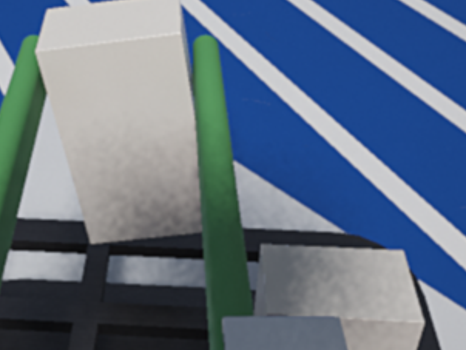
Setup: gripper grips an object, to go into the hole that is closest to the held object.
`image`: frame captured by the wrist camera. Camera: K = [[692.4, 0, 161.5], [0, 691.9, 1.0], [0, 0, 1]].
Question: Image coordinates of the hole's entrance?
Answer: (164, 275)
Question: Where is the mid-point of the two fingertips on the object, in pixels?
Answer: (121, 60)
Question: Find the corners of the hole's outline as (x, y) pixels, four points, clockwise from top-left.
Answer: (109, 244), (223, 250), (225, 308), (100, 302)
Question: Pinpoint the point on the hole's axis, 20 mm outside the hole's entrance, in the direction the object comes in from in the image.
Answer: (164, 224)
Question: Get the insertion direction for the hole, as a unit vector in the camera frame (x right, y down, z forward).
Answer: [0.00, 0.86, 0.51]
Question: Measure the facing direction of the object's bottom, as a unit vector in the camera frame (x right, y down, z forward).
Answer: [0.15, 0.86, 0.49]
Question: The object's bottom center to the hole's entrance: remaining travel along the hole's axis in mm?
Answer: 16.5 mm
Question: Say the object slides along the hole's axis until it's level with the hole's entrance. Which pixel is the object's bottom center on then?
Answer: (152, 252)
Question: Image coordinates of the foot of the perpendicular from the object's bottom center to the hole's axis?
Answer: (164, 233)
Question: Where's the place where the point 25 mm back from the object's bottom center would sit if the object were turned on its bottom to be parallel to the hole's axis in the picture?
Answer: (151, 141)
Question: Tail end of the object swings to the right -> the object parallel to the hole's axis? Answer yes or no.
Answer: yes
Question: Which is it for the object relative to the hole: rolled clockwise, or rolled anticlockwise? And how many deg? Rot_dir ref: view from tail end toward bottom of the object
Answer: 3 degrees anticlockwise
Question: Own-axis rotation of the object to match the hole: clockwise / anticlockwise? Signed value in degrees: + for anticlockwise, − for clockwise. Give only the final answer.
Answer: -3
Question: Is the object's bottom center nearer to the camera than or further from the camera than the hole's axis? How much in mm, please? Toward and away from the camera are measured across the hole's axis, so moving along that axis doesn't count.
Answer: 7.4 mm further
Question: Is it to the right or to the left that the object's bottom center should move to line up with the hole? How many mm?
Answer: 3.3 mm right
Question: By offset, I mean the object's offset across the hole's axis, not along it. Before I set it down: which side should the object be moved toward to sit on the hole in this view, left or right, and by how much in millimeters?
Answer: Right, 3.3 millimeters
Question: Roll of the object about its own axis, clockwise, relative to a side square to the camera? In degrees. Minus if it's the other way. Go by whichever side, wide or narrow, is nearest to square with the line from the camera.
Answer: 10
